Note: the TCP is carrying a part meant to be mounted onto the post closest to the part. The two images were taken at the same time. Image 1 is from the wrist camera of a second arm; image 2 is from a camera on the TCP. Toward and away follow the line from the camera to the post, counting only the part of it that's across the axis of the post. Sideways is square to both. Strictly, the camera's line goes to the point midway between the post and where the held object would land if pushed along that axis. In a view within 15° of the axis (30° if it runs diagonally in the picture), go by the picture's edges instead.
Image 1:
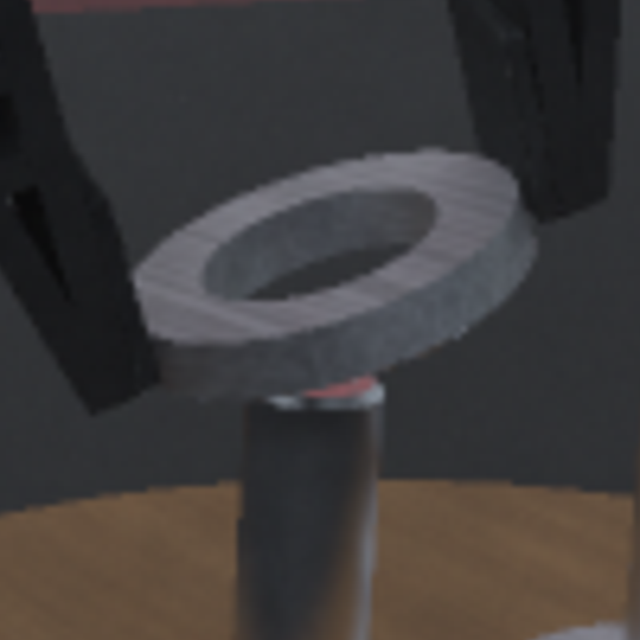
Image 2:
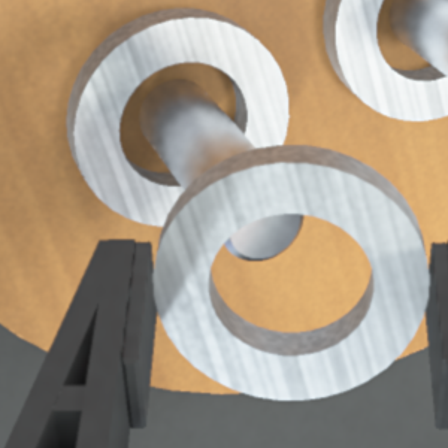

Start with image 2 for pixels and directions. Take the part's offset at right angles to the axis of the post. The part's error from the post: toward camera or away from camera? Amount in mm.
Away from camera, 1.9 mm.
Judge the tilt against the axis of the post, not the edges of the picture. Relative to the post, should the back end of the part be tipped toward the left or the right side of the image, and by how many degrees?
Toward the right side, 18 degrees
